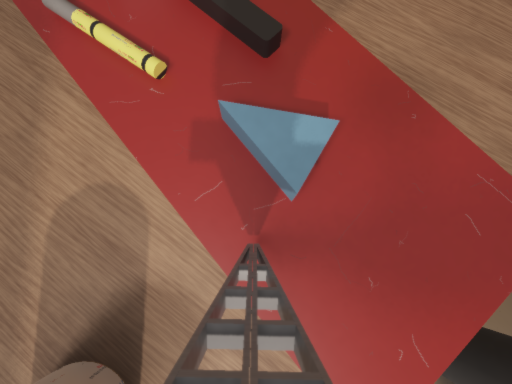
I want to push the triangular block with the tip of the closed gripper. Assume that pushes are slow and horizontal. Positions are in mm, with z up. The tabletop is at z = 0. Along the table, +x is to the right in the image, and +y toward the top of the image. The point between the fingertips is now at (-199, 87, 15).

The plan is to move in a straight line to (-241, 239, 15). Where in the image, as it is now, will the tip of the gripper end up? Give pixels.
(205, 69)

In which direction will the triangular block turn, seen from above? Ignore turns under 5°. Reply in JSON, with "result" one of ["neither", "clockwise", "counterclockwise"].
{"result": "neither"}

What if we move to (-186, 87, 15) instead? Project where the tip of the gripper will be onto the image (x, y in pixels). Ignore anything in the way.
(270, 248)

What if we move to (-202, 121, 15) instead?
(248, 202)

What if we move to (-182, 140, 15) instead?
(274, 178)

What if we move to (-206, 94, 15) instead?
(243, 239)

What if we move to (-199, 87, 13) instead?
(253, 248)

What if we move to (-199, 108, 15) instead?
(253, 219)
